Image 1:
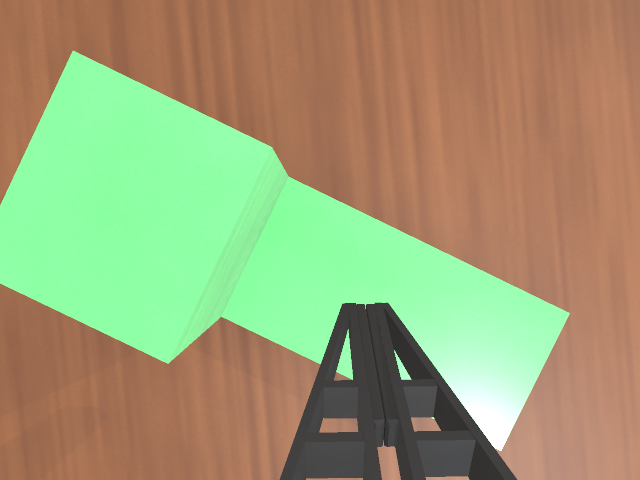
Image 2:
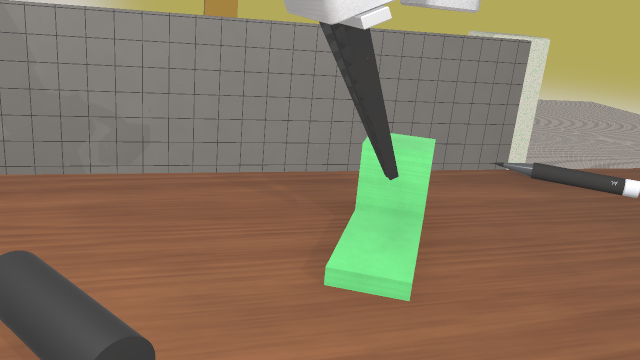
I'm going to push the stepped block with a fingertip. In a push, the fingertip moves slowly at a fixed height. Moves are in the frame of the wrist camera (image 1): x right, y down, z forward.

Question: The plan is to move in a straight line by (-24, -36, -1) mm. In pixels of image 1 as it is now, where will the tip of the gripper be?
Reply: (255, 151)

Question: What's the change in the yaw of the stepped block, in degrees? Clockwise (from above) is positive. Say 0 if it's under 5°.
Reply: -10
